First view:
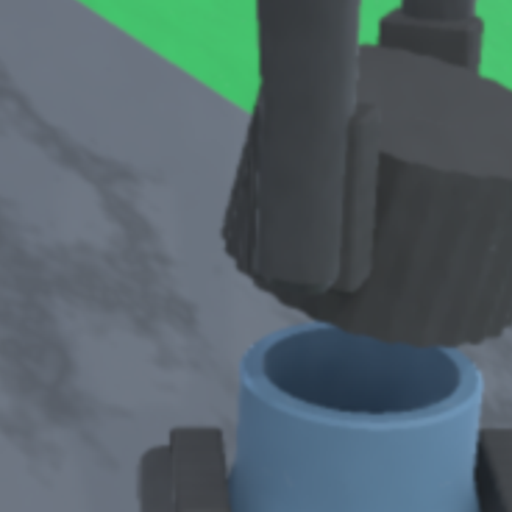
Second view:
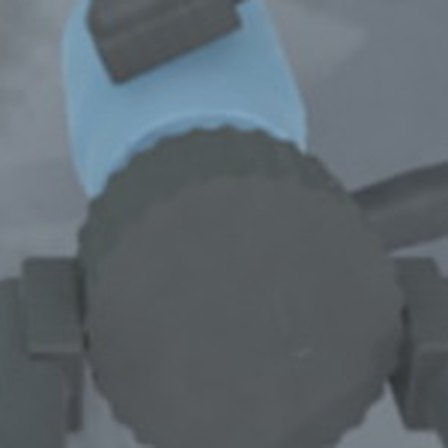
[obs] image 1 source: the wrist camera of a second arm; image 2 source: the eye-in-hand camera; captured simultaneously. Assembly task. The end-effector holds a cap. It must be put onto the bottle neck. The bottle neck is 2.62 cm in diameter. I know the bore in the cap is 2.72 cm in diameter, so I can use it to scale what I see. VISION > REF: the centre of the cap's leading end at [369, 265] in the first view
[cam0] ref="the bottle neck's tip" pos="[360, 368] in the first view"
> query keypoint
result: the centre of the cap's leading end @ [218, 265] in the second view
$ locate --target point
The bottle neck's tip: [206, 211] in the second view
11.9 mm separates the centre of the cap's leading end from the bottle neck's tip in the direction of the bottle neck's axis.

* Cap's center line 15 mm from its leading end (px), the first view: [410, 137]
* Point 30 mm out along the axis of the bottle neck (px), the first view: [381, 100]
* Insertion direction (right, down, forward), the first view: [-0.02, 0.92, 0.39]
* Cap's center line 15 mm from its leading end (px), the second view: [239, 315]
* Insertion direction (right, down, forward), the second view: [-0.03, -0.45, 0.89]
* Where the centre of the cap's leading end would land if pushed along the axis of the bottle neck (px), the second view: [205, 210]
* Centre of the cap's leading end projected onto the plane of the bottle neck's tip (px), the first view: [361, 368]
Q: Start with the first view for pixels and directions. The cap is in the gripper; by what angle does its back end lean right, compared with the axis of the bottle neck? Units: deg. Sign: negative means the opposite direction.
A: 12
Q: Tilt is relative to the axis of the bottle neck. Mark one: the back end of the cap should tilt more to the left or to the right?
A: left
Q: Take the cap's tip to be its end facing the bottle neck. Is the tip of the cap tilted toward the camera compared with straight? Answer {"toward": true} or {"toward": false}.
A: {"toward": false}
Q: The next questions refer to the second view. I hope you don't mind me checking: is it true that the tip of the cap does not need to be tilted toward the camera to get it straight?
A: No
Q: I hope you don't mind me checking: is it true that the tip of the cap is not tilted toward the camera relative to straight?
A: Yes
